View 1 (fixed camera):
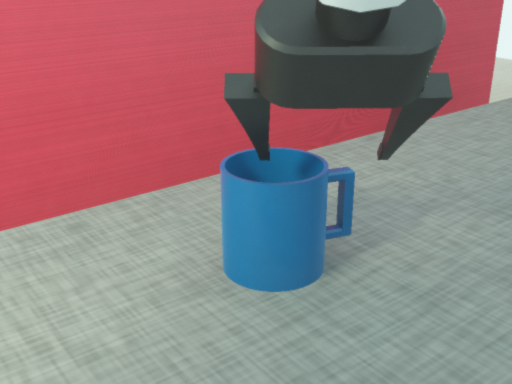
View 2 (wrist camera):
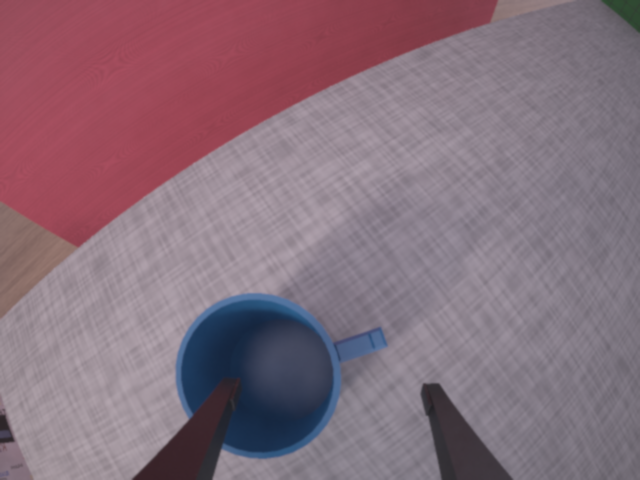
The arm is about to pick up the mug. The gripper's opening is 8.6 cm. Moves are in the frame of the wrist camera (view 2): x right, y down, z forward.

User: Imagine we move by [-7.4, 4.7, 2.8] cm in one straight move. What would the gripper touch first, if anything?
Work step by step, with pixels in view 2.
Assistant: Path of the gripper's tip: [331, 389] to [207, 429]
Height above the table: 10.0 cm to 6.1 cm
After 2.5 cm, a finger hits the mug at [190, 409].
Answer: The mug

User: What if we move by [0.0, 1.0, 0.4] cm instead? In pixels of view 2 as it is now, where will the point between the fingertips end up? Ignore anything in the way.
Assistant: [330, 404]

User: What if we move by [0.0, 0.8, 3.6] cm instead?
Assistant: [329, 374]

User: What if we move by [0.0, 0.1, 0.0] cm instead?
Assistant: [331, 390]

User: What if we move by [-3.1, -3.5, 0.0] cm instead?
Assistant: [261, 317]

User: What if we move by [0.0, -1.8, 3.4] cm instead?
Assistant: [329, 334]

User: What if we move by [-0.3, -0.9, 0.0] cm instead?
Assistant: [324, 372]

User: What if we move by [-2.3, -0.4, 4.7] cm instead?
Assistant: [290, 349]
